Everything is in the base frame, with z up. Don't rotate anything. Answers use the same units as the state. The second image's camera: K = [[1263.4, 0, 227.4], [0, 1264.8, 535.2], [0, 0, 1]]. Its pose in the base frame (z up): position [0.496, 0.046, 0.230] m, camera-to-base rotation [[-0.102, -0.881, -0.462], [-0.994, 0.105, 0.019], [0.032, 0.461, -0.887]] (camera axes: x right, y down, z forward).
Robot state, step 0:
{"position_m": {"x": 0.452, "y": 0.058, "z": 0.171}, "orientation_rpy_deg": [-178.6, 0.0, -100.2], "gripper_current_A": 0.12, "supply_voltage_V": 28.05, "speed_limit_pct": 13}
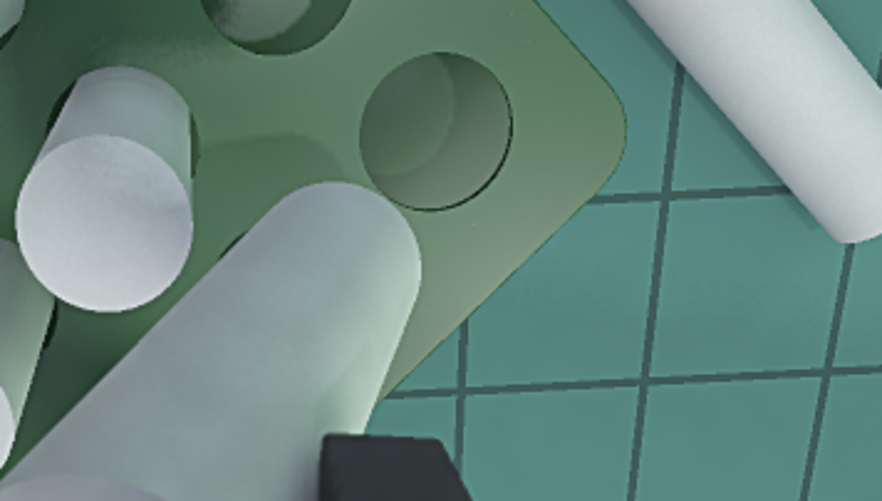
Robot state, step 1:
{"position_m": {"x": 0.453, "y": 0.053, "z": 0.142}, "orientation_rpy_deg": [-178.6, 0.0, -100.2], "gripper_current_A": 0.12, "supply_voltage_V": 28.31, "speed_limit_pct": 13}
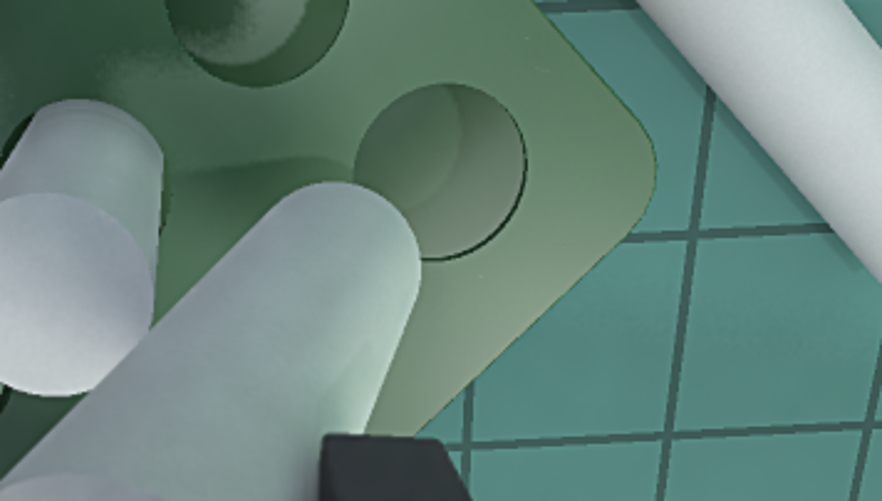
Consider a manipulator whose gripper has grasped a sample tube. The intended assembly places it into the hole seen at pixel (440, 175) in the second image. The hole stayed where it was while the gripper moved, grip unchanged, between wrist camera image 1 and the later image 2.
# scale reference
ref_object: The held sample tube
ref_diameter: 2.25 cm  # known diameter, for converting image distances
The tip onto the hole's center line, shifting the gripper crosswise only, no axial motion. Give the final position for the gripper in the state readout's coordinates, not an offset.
{"x": 0.458, "y": 0.035, "z": 0.142}

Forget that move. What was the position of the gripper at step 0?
{"x": 0.452, "y": 0.058, "z": 0.171}

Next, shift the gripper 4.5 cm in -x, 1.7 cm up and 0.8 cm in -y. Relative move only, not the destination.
{"x": -0.045, "y": -0.008, "z": 0.017}
